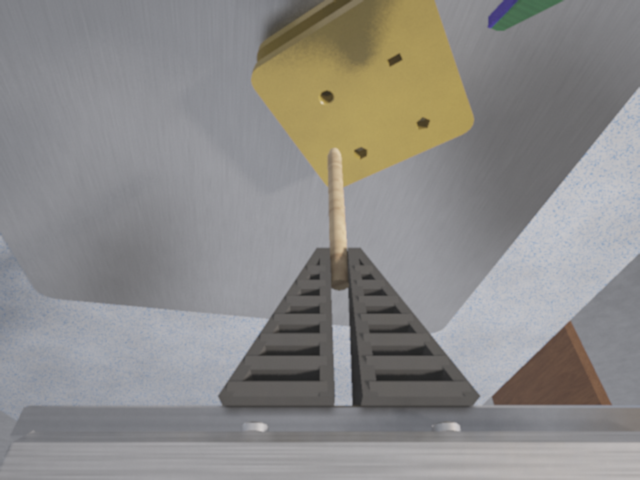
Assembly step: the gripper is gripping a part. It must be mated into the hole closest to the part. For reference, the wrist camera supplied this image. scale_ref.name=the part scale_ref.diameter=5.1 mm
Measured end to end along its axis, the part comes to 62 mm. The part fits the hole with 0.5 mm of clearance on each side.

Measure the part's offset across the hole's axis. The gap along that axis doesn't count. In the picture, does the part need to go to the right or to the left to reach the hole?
It needs to go to the left.
